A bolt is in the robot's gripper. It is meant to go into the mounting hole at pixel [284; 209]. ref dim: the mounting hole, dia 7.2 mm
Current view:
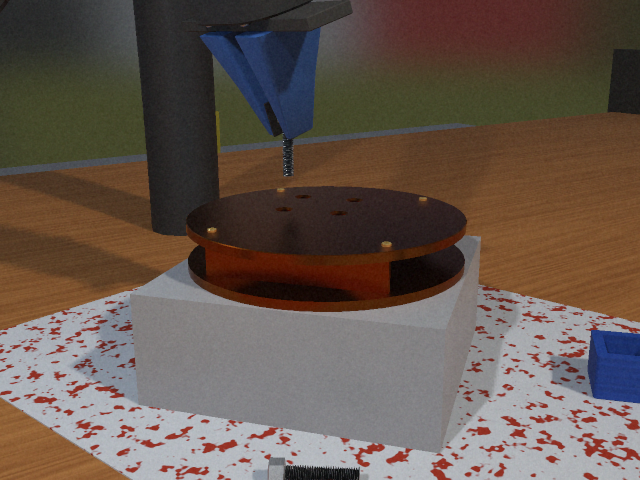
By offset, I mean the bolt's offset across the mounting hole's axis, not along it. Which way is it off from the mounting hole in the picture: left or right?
Right
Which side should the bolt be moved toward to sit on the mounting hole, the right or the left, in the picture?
left
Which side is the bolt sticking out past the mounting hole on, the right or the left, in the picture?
right
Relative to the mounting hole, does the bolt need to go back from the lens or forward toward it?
Forward toward the lens, 24.4 mm.
